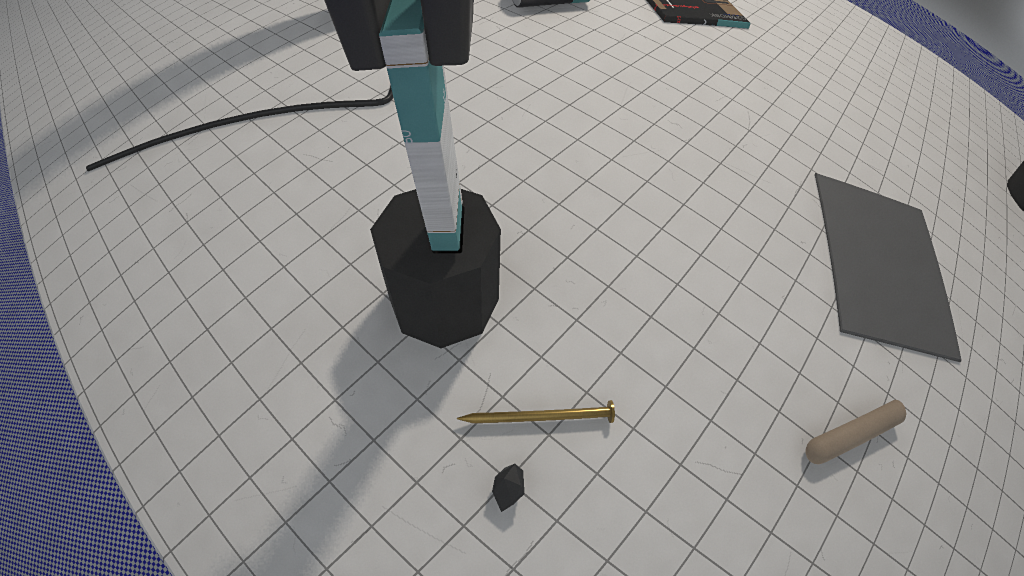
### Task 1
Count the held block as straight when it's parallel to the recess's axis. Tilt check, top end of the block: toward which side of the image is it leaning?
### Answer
Left

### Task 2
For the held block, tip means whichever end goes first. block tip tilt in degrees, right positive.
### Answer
3.4

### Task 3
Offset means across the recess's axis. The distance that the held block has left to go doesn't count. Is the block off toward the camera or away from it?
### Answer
toward

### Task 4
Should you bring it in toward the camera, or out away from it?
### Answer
Out away from it

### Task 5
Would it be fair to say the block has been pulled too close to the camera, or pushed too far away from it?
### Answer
pulled

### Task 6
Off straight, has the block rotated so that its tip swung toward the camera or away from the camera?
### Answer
Away from the camera

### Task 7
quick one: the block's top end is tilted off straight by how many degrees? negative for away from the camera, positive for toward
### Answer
+6.3°

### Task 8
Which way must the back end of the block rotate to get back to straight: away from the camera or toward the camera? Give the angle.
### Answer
Away from the camera, 6.3°
